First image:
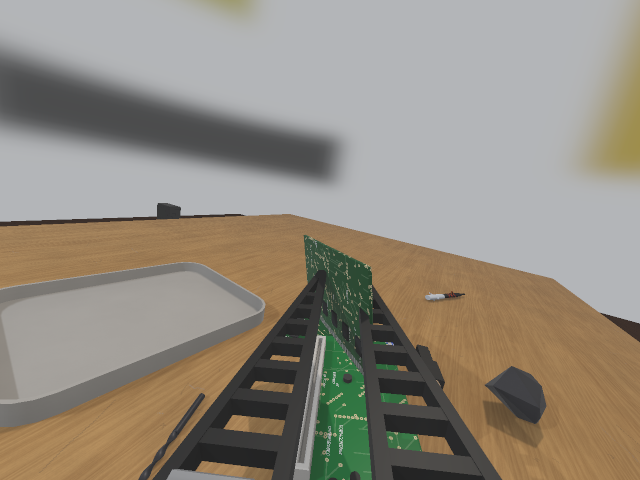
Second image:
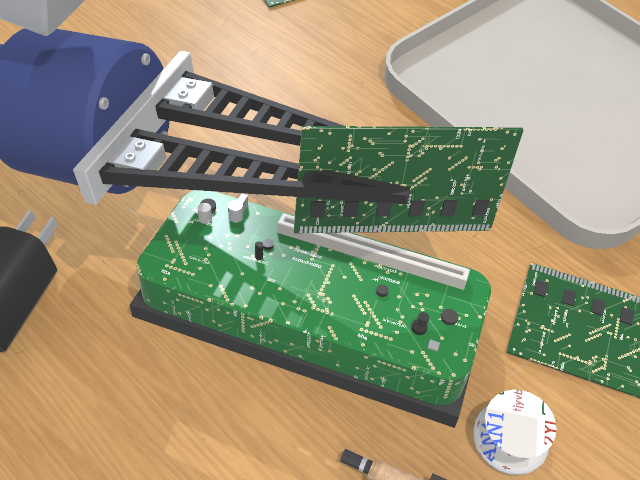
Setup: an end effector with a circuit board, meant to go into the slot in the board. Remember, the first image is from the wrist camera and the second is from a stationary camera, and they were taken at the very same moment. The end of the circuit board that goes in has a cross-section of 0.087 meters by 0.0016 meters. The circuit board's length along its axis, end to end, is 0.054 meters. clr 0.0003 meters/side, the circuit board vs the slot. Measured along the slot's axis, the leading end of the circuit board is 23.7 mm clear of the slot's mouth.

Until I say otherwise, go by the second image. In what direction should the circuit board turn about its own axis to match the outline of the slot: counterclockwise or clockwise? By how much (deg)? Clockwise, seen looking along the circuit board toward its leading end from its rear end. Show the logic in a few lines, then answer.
Across its leading end, its midline runs from [298, 232] to [485, 229]
Matched to the slot, that would run from [304, 204] to [487, 258]
So it's rolled about 26° counterclockwise
So: Clockwise, 26°
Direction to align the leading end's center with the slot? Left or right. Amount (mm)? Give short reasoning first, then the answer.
Leading end at [393, 231], slot at [371, 245]
Gap along the axis ≈ 23.7 mm
Pushed straight in, it lands at [386, 266]
Its miss has a component of 18.5 px right
Scale that way ≈ 2.17 px/mm
Offset = 18.5 / 2.17 = 8.5 mm
So: Left, 8.5 mm
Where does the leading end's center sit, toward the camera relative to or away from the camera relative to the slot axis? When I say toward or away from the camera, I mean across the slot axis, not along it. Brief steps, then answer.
The second image: leading end at [393, 231], slot at [371, 245]
The first image: leading end at [333, 335], slot at [313, 381]
Let g be the gap along the axis, d the offset away from the second image's camera, and s the offset to the right in the second image
s ≈ 8.5 mm
In the second image it looks 7.6 mm out along the axis: 0.67 g + 0.74 d - 0.01 s = 7.6
In the first image it looks 10.7 mm across the axis (right is positive): -1.0 d - 0.06 s = 10.7
Solving: g = 23.9 mm, d = -11.2 mm
So: Toward
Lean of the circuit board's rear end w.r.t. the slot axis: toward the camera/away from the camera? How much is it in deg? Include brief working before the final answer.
Leading end at [393, 231]
50 mm back along its center line: [413, 135]
If it were straight, that would be at [410, 142]
The difference has a component of 7.2 px away from the camera
At about 1.65 px/mm, that's 7.2 / 1.65 = 4.4 mm
Its rear end leans asin(4.4 / 50) = 5° that way, so its leading end points toward the camera
So: Away, 5°
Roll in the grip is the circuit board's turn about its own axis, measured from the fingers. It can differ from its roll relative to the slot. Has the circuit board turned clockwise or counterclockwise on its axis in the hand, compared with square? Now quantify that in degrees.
Counterclockwise, 26°
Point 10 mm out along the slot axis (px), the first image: [314, 365]
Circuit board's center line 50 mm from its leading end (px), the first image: [328, 252]
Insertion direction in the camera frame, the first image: [-0.02, 0.98, 0.20]
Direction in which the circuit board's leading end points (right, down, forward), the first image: [0.06, 0.98, 0.20]
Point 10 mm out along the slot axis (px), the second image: [374, 230]
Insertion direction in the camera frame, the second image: [-0.06, 0.67, 0.74]
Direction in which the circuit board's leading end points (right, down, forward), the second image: [-0.08, 0.73, 0.68]
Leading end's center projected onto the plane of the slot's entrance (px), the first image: [331, 370]
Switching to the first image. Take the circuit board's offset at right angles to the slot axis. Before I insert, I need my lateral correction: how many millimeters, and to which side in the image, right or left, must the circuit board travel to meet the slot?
10.4 mm, left
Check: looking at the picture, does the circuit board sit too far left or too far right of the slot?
Too far right
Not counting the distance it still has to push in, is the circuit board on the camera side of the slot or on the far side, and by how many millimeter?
On the far side, 9.6 mm.
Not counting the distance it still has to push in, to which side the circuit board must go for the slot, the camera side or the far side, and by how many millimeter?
To the camera side, 9.6 mm.
